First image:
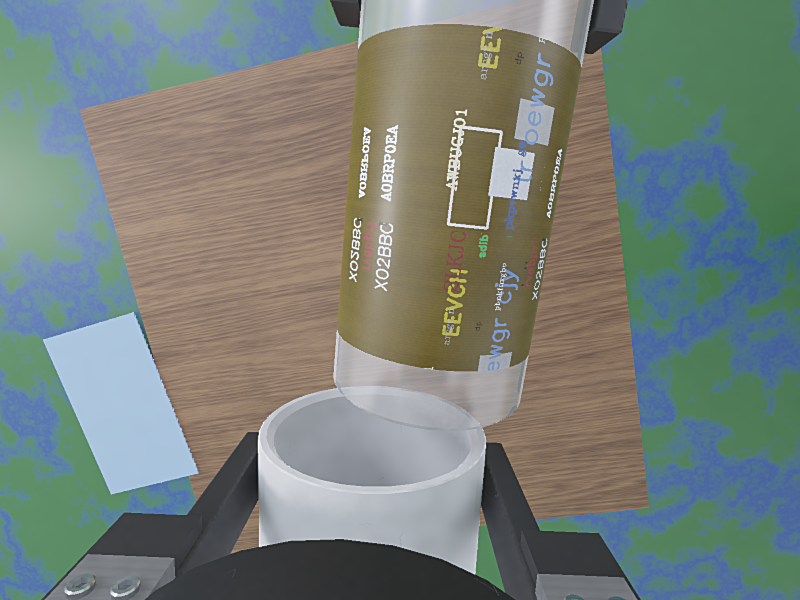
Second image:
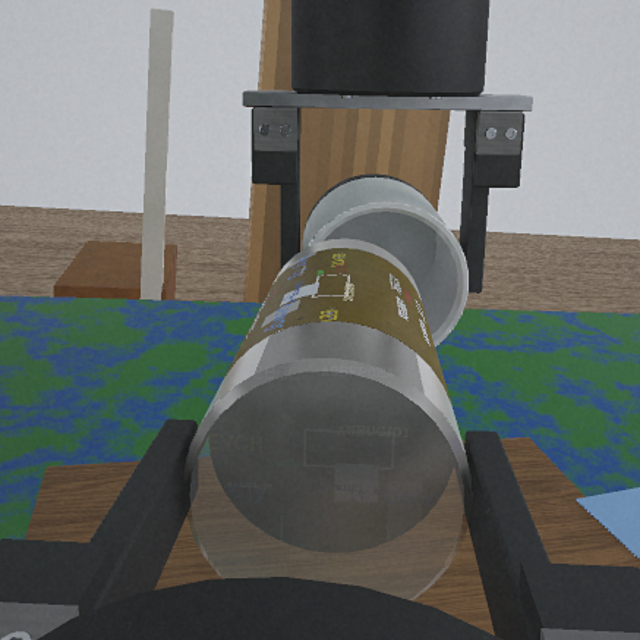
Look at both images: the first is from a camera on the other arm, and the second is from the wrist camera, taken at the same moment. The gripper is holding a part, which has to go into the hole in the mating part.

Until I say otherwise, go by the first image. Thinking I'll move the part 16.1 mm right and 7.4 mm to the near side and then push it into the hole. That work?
Not yet. That move goes the wrong way. Tilt the part's tail end 3.5° left and 3.7° to the far side, pivoting on its leading end. Shift the part 16.1 mm left and 7.4 mm to the near side. Then push it straight in.
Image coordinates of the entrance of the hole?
[374, 425]
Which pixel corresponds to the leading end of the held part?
[425, 385]
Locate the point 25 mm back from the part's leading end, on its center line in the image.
[434, 313]
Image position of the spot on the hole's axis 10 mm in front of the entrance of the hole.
[375, 396]
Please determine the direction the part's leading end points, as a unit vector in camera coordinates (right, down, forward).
[-0.10, 0.97, 0.23]
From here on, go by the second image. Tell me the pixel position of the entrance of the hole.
[383, 286]
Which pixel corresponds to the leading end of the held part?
[344, 313]
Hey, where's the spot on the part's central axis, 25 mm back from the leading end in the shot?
[342, 335]
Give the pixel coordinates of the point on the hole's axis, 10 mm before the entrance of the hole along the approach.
[385, 294]
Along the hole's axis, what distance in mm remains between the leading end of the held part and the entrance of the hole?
11.6 mm
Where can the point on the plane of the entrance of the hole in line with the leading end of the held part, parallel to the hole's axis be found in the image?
[343, 302]
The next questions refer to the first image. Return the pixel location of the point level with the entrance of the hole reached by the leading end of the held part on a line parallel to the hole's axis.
[423, 418]
